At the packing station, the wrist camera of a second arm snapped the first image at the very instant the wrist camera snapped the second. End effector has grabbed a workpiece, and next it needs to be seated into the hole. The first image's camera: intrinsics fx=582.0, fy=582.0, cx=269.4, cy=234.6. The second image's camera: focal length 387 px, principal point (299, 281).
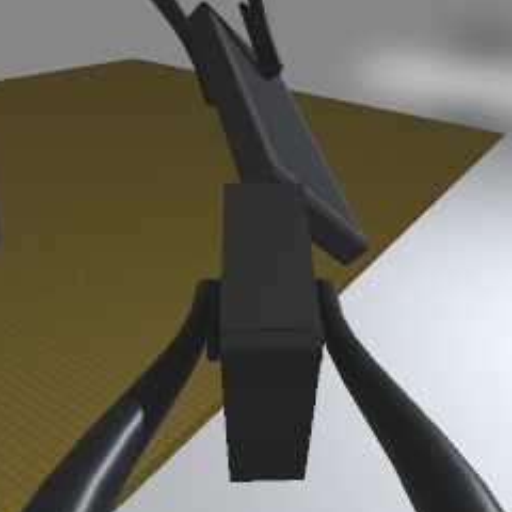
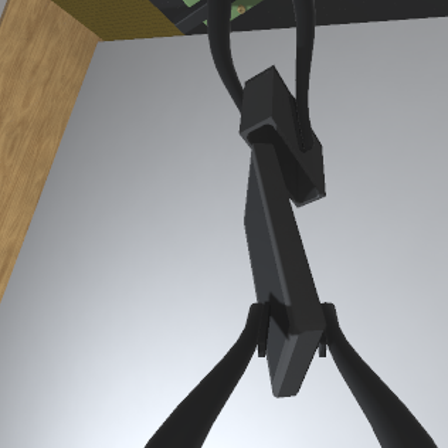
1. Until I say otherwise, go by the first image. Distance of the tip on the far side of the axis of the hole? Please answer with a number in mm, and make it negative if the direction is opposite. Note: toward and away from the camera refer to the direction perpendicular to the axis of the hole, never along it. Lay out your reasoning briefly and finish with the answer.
The first image: tip at (313, 223), hole at (262, 264)
The second image: tip at (257, 185), hole at (286, 168)
Let g be the gap along the axis, d the offset away from the first image's camera, and s the offset to the right in the first image
s ≈ 14.5 mm
In the first image it looks 10.4 mm out along the axis: 0.74 g - 0.67 d + 0.04 s = 10.4
In the second image it looks 8.7 mm out along the axis: 0.64 g + 0.7 d + 0.33 s = 8.7
Solving: g = 10.0 mm, d = -3.6 mm
=> -3.6
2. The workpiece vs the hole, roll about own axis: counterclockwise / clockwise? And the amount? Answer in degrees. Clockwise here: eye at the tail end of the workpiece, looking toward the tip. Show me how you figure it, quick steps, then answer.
Across its tip, its midline runs from (303, 231) to (324, 215)
Matched to the hole, that would run from (300, 225) to (326, 221)
So it's rolled about 41° clockwise
=> clockwise, 41 deg
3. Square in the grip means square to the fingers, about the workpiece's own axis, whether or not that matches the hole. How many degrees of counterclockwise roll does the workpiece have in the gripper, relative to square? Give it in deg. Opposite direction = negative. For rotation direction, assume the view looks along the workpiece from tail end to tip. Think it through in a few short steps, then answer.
Across its tip, its midline runs from (303, 231) to (324, 215)
Square in the fingers, that would run from (302, 230) to (325, 217)
So it's rolled about 11° clockwise
=> -11
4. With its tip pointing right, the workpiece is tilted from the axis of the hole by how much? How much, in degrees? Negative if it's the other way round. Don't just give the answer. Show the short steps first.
Tip at (313, 223)
50 mm back along its center line: (269, 123)
If it were straight, that would be at (300, 119)
The difference has a component of 31.1 px left
At about 3.01 px/mm, that's 31.1 / 3.01 = 10.3 mm
Its tail end leans asin(10.3 / 50) = 12° that way, so its tip points right
=> 12
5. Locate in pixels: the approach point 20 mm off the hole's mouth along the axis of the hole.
(261, 212)
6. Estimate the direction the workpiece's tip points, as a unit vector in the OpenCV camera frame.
[0.24, 0.68, -0.69]
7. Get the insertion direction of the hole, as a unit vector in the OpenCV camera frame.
[0.04, 0.71, -0.71]
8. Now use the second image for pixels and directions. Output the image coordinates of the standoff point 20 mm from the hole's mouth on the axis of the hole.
(286, 195)
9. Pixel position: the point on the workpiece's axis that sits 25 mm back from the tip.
(264, 218)
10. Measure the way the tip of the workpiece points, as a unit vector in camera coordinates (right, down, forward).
[-0.20, -0.76, 0.62]
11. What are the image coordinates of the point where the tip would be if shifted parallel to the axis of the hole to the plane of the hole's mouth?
(258, 172)
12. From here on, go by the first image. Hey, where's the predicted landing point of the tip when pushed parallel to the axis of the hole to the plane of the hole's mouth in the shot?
(317, 250)
